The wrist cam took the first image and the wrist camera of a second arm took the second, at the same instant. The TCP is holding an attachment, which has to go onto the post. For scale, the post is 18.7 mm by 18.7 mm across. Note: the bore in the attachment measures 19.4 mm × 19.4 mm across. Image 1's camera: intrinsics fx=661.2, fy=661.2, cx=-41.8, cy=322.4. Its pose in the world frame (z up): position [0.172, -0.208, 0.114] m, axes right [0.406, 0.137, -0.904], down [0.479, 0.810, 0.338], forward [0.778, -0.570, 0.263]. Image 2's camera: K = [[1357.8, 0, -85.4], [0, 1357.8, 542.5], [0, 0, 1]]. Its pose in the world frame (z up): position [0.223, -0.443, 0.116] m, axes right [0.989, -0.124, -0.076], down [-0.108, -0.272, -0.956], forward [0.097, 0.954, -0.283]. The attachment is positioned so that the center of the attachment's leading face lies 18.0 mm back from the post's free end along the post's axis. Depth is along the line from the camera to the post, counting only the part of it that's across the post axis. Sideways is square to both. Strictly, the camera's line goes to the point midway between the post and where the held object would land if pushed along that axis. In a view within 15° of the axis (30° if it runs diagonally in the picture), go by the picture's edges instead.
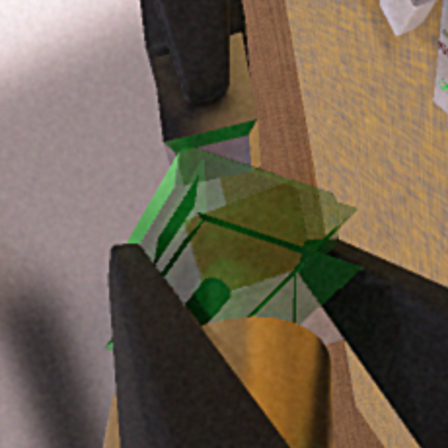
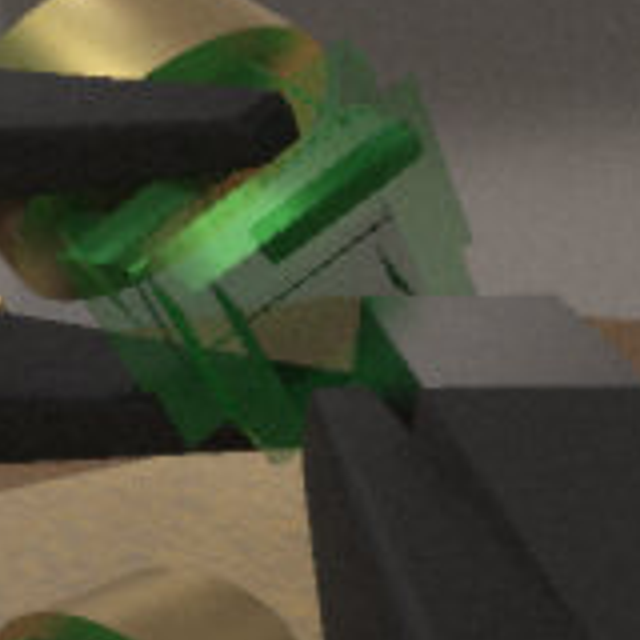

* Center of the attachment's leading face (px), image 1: [222, 223]
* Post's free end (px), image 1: [214, 162]
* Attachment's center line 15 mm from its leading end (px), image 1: [217, 277]
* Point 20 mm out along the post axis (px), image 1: [227, 243]
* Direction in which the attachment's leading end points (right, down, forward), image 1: [0.28, -0.78, 0.56]
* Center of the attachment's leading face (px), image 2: [342, 313]
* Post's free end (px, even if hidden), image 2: [438, 376]
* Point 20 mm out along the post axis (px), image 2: [389, 308]
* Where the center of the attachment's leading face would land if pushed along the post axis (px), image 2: [380, 375]
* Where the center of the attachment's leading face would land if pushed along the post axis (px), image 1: [211, 148]
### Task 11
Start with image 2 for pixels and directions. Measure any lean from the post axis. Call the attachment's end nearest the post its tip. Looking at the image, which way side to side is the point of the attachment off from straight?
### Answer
Right
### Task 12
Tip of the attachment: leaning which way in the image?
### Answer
Right
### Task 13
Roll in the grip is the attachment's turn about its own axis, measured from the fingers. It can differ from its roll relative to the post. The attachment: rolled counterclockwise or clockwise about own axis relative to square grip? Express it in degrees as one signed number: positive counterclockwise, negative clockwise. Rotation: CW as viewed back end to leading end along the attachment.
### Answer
-13
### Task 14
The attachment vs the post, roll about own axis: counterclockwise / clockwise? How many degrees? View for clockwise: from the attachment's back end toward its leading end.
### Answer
32° clockwise
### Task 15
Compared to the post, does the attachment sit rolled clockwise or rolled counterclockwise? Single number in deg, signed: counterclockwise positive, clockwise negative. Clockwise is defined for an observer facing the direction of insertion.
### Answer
-32
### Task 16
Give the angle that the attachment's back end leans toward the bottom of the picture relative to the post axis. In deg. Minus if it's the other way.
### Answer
-8
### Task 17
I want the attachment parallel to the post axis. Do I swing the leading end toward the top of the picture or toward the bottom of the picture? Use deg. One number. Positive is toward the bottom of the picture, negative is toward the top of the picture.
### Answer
-8
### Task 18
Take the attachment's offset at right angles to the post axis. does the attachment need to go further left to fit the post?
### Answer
no
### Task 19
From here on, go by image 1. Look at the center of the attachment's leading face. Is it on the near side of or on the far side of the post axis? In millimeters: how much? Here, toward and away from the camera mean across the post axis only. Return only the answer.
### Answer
6 mm to the near side
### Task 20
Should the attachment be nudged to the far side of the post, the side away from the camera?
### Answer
Yes
